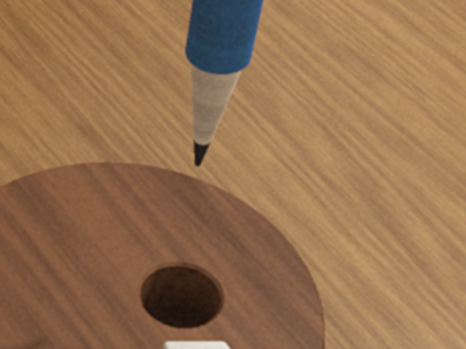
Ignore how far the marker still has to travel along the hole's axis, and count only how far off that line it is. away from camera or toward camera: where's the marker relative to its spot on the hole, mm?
away from camera, 1.6 mm

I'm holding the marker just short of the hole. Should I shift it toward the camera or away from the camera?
I should shift it toward the camera.

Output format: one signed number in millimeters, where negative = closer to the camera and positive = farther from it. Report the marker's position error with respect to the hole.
1.6

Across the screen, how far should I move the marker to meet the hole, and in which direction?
1.8 mm to the right

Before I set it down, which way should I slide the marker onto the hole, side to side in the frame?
Right

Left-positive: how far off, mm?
1.8 mm
